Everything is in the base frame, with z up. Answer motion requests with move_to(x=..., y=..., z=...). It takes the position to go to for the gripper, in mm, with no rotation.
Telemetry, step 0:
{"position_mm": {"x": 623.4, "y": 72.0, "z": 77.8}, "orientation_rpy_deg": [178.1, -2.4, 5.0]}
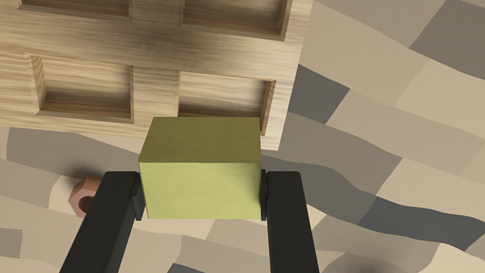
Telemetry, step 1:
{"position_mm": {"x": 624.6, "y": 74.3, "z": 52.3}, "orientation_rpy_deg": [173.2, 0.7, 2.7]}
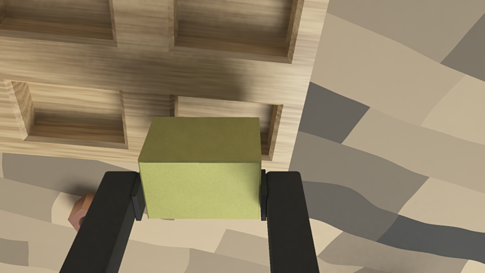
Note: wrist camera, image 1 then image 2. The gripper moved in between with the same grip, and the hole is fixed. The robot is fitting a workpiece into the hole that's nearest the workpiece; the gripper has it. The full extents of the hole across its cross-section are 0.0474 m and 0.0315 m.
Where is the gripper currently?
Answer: {"x": 624.6, "y": 74.3, "z": 52.3}

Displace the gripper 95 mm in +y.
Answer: move_to(x=624.6, y=169.3, z=52.3)

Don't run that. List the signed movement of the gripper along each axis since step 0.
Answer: {"x": 1.2, "y": 2.3, "z": -25.5}

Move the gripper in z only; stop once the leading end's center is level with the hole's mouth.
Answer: move_to(x=624.6, y=74.3, z=41.5)
